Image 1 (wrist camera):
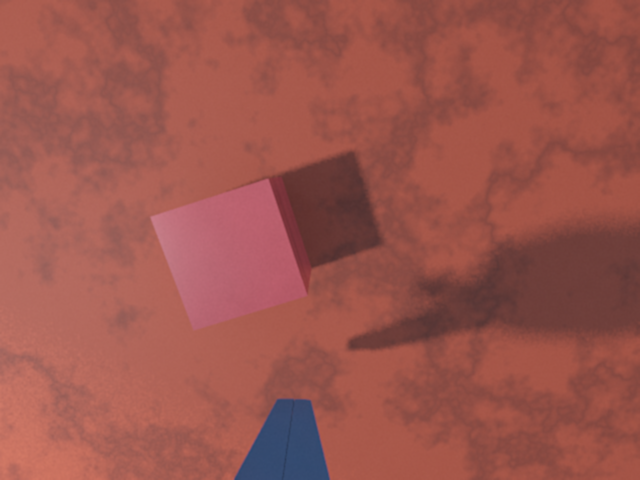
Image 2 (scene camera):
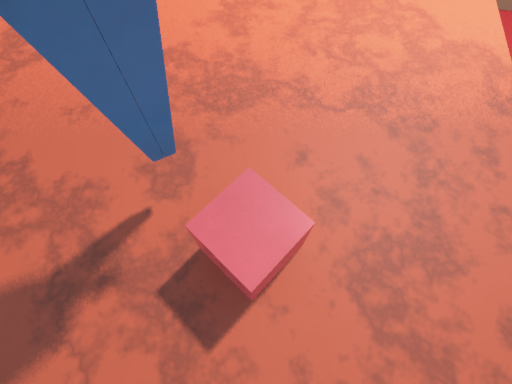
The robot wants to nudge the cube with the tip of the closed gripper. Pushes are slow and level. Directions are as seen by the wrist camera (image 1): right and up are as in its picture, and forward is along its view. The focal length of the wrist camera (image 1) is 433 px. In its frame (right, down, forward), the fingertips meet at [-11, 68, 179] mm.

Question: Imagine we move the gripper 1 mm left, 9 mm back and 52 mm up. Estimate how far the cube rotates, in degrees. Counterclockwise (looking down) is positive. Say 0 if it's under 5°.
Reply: 15

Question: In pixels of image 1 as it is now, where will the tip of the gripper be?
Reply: [291, 279]

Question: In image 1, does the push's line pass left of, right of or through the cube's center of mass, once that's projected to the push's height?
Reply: Right of it
